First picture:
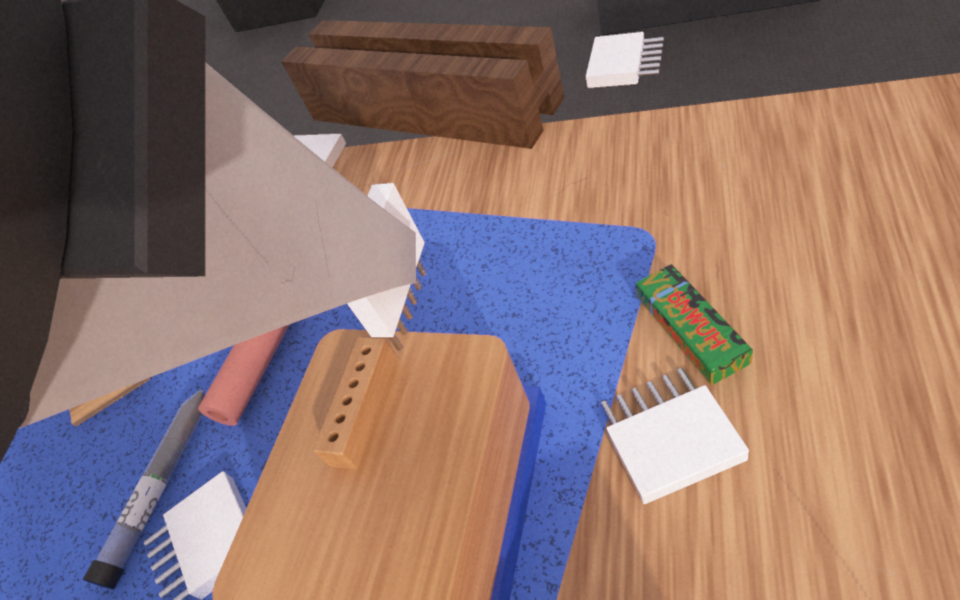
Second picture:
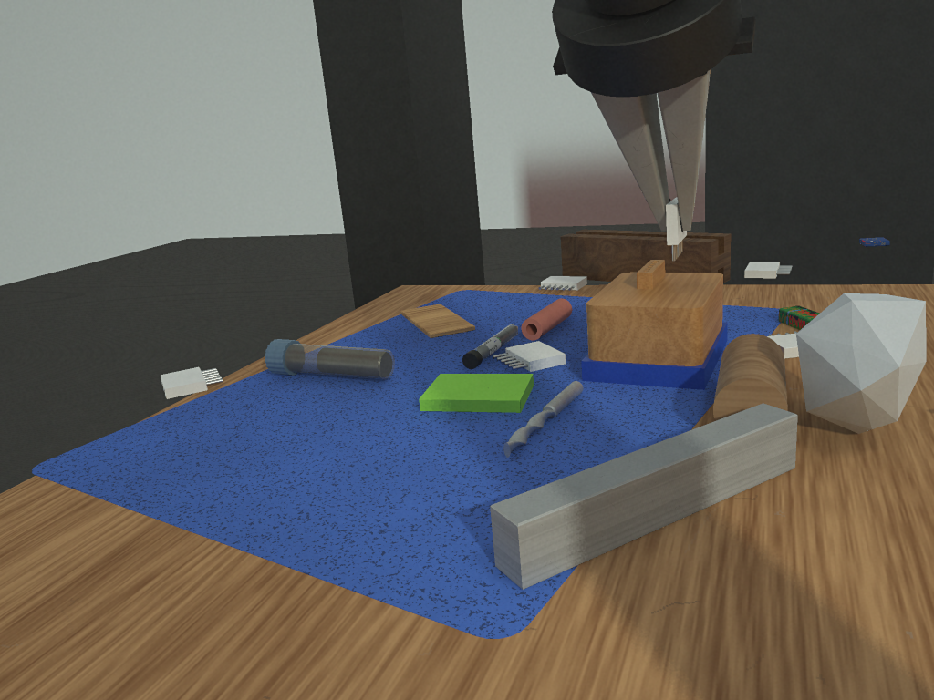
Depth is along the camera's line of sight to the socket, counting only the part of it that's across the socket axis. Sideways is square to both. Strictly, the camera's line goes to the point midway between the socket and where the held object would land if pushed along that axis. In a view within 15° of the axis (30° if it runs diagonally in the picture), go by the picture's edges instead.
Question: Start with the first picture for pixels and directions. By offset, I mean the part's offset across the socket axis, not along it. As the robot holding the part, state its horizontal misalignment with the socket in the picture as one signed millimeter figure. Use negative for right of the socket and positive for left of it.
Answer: -25.8 mm
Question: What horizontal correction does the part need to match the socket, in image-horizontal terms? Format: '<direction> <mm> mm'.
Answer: left 25.8 mm
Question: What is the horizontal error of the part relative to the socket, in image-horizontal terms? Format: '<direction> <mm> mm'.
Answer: right 25.8 mm
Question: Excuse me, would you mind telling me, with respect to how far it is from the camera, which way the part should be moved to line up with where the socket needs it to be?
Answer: Nearer the camera
